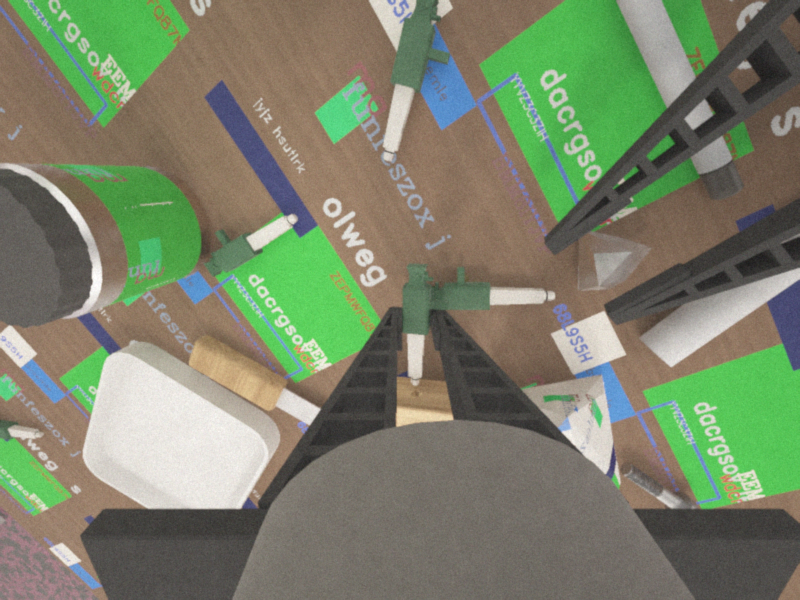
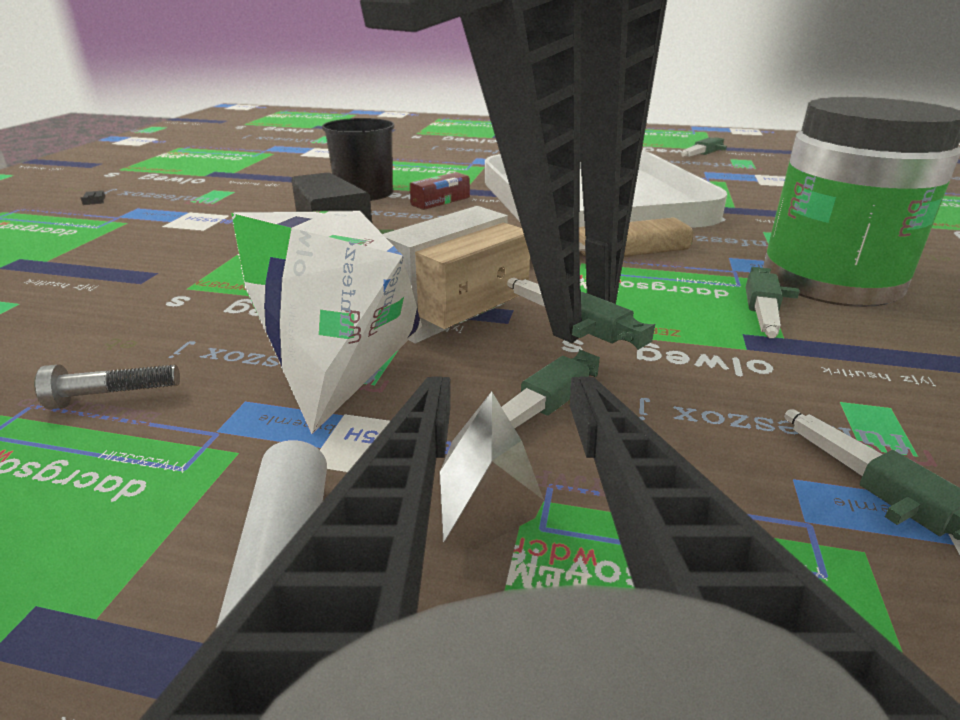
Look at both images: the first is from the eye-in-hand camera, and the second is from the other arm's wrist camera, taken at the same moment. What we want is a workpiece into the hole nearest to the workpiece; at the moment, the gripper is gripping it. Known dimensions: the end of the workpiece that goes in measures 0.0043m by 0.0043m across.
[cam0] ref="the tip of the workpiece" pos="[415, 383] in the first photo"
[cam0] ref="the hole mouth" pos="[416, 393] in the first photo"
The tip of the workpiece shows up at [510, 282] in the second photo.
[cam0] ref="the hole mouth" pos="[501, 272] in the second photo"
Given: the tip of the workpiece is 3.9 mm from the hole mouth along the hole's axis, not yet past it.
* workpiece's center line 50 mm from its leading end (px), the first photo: [416, 295]
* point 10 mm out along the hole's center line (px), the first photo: [416, 377]
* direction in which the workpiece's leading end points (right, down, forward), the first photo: [0.00, 0.94, 0.34]
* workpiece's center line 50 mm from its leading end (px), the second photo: [611, 322]
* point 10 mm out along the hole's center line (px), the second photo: [519, 280]
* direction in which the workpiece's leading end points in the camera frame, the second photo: [-0.71, -0.37, 0.60]
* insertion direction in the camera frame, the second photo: [-0.71, -0.37, 0.60]
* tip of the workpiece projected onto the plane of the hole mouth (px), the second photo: [503, 279]
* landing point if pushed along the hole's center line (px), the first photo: [415, 389]
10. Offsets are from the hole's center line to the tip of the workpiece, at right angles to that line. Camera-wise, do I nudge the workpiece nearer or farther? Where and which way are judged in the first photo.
nearer
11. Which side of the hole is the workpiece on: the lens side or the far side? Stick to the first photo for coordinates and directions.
the far side
